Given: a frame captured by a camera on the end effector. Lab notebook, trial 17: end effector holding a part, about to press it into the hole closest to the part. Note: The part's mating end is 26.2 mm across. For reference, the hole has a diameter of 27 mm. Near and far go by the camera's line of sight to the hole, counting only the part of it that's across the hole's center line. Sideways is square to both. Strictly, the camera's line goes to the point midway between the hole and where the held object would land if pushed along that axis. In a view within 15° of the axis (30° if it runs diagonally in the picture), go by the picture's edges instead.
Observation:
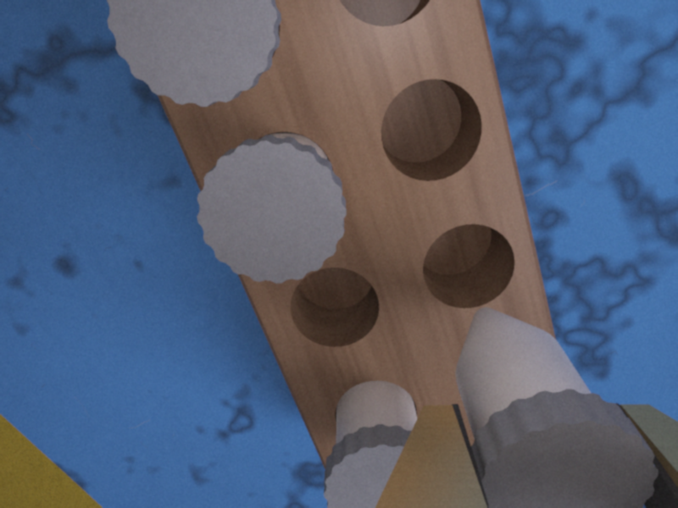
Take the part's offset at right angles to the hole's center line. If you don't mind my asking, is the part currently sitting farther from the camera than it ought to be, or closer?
farther

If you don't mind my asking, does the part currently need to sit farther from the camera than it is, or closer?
closer

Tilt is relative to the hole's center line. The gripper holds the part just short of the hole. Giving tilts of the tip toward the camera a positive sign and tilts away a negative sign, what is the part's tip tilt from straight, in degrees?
+3.7°

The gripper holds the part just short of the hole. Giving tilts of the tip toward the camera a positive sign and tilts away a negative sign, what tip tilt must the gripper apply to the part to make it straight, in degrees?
-3.7°

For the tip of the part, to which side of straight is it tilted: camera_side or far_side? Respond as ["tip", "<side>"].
["tip", "camera_side"]

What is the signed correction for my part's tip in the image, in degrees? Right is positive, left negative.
-2.0°

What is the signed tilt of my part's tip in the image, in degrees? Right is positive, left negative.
2.0°

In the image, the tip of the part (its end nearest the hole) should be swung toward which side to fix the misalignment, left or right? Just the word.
left
